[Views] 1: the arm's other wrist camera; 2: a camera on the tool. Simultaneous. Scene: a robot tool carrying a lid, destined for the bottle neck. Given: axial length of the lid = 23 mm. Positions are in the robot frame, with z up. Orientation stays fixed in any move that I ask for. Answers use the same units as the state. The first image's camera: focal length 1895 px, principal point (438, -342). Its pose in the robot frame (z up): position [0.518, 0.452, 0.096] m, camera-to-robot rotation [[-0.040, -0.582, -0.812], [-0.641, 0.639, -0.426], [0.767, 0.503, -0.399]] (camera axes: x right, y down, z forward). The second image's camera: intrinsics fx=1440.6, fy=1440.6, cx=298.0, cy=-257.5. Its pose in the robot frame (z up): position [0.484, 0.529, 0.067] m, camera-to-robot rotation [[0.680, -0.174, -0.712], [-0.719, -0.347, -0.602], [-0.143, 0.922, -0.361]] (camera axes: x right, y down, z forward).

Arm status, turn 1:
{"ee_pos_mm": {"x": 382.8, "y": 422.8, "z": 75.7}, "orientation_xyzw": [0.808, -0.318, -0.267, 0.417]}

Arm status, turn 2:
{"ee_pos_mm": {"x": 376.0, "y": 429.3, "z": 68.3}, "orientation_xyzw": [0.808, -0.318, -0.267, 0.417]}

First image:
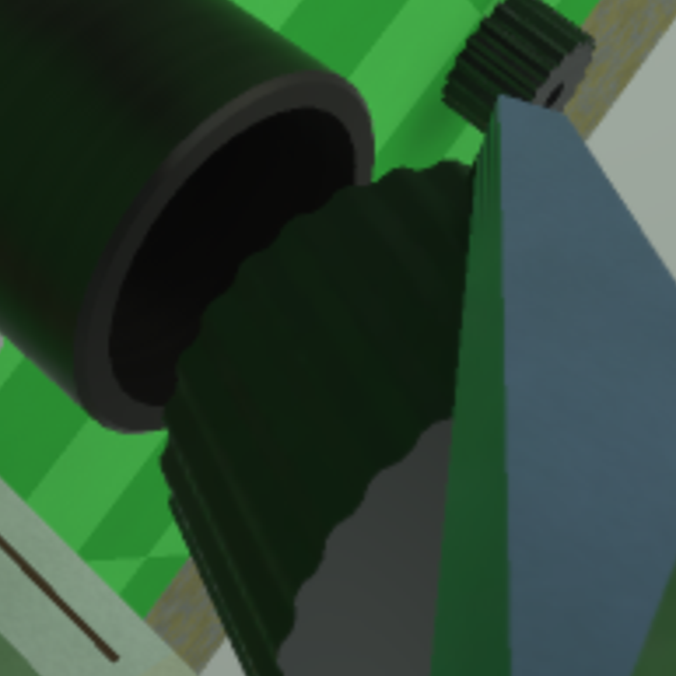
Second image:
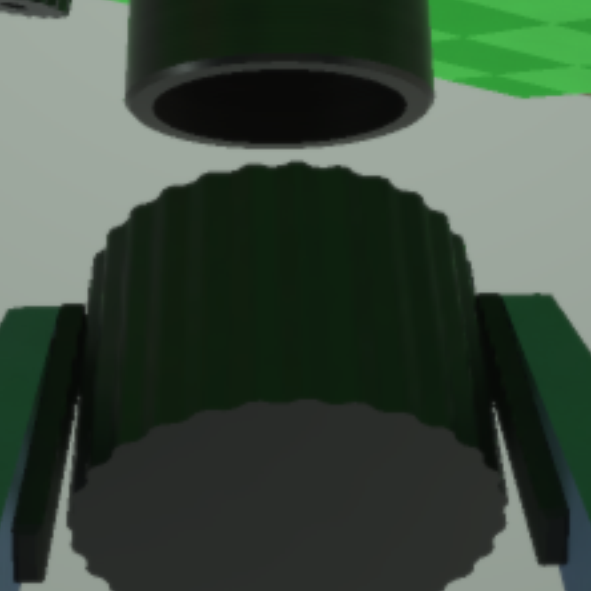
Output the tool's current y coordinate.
429.3
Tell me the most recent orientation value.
[0.808, -0.318, -0.267, 0.417]
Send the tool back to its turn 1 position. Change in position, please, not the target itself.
{"x": 6.8, "y": -6.5, "z": 7.4}
